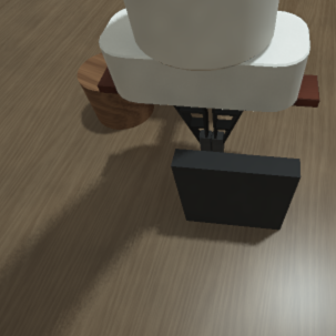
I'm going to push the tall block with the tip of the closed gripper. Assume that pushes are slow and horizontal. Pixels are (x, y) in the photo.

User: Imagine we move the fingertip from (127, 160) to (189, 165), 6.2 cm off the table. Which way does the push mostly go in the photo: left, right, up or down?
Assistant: right

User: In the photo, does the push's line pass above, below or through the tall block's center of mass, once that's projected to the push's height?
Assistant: Through it

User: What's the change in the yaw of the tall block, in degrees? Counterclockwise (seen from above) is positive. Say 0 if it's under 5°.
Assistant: 0
